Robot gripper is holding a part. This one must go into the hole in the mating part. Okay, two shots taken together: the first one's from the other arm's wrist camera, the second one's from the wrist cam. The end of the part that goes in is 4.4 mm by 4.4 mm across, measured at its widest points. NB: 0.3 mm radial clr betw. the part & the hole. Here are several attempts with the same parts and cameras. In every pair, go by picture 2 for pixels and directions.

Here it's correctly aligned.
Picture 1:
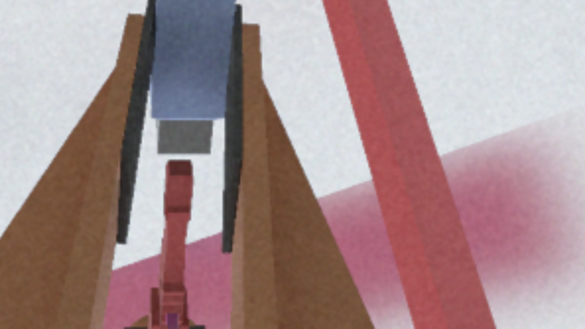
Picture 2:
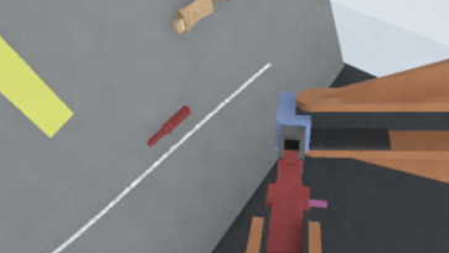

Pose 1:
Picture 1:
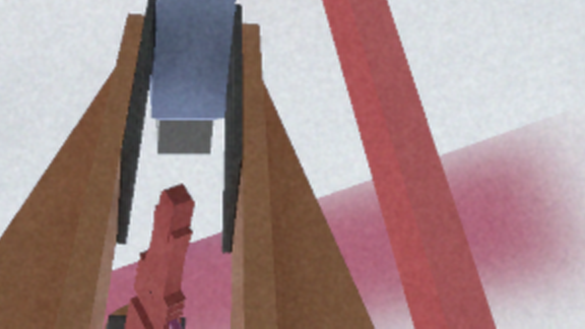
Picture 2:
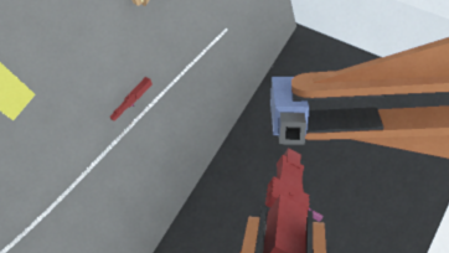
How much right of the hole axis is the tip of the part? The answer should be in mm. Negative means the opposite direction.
-1.7

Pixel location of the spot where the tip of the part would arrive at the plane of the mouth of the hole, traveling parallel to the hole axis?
(287, 134)

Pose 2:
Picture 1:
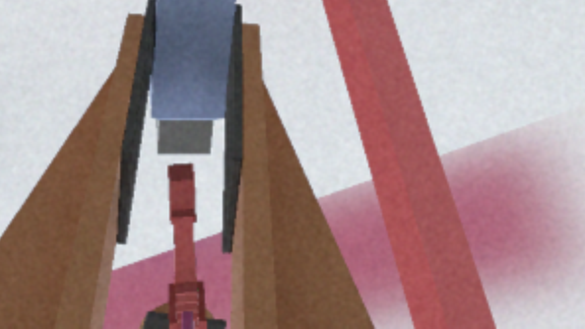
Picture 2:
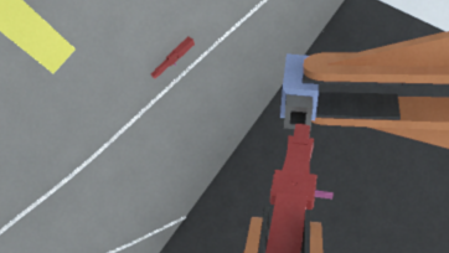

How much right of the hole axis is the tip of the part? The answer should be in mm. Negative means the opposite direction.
1.6

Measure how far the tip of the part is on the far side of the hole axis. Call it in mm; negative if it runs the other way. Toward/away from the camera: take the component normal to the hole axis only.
0.1

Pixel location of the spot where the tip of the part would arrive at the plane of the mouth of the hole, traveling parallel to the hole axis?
(303, 118)

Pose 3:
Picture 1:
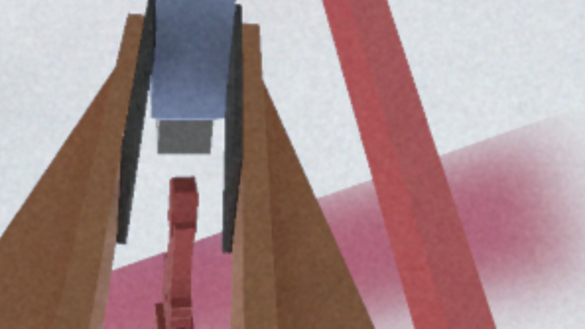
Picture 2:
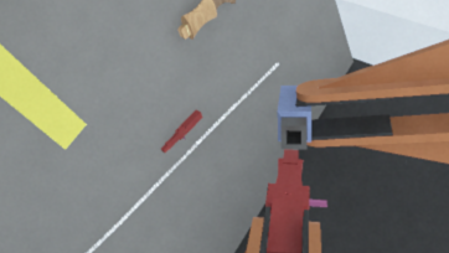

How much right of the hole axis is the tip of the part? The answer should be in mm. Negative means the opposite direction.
-0.5

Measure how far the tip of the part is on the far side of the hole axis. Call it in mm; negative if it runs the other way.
1.1

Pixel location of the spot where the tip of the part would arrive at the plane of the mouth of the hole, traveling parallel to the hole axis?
(292, 140)

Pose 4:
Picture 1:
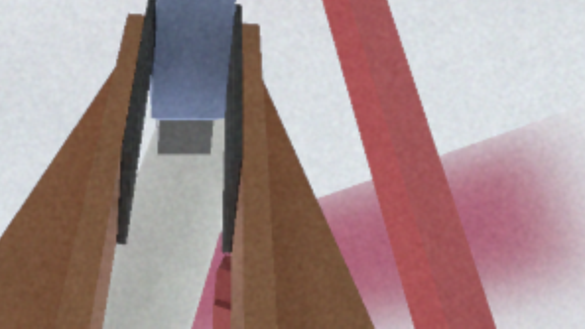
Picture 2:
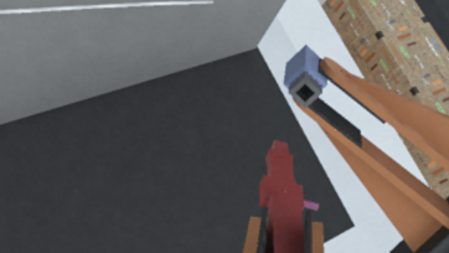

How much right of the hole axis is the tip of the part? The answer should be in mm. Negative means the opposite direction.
-7.4

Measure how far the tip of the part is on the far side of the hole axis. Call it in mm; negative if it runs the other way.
7.5

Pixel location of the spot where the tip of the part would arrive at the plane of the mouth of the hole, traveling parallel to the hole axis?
(282, 110)

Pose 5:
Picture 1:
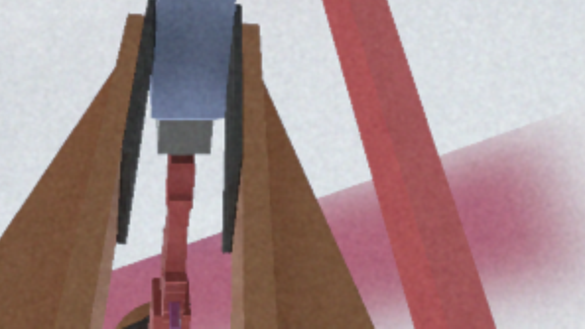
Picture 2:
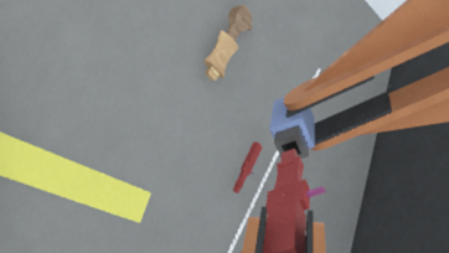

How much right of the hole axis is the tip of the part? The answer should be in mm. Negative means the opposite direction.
0.1

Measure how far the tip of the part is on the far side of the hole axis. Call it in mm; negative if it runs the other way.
0.2

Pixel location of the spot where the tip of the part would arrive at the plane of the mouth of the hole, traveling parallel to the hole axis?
(291, 150)
